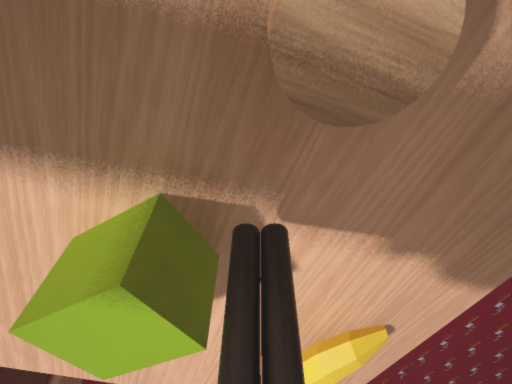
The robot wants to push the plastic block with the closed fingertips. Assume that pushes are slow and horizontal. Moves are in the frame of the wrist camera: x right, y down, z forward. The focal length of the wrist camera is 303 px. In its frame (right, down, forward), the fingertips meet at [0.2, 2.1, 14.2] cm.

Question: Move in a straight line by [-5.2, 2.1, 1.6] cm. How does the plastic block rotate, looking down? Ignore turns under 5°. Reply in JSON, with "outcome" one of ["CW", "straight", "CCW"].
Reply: {"outcome": "straight"}
